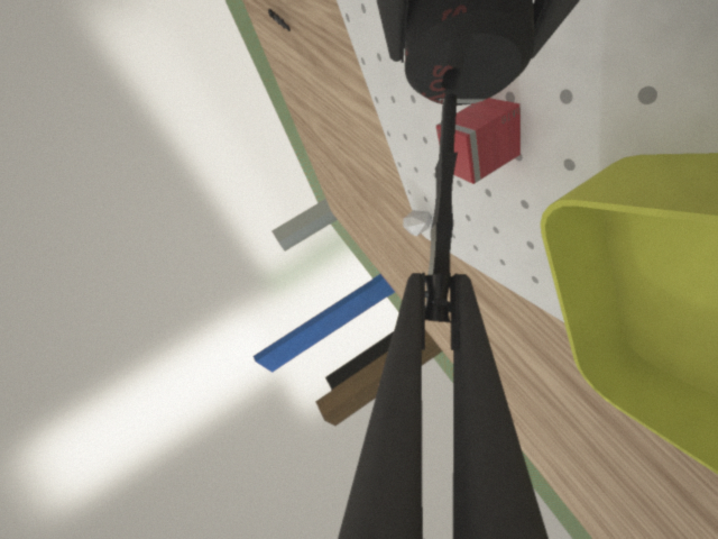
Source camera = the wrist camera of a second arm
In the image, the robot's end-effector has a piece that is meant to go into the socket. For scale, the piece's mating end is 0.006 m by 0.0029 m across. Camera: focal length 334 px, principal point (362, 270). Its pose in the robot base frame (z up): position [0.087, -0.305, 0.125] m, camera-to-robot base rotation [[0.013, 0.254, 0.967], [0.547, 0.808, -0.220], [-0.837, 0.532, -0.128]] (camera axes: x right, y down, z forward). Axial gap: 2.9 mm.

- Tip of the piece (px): (449, 101)
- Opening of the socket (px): (451, 79)
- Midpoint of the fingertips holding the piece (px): (437, 274)
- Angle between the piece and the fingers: 5°
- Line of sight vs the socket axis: 54°
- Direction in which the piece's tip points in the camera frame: [0.09, -0.99, 0.10]
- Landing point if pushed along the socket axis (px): (449, 89)
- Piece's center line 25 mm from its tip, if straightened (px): (449, 203)

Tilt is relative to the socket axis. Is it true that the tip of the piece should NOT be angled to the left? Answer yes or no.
no

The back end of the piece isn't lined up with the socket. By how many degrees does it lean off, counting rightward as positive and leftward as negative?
-3°

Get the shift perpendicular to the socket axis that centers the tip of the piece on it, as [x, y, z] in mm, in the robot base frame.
[-3.7, 0.1, 0.7]

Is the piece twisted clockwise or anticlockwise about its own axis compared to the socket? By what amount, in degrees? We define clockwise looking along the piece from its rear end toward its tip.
0°

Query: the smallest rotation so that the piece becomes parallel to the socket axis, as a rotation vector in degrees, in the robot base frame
[-3, 0, 1]

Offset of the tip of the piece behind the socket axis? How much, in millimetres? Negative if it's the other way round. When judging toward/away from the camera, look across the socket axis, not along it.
4

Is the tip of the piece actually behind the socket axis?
Yes

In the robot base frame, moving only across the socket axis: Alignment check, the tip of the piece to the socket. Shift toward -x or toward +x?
-x
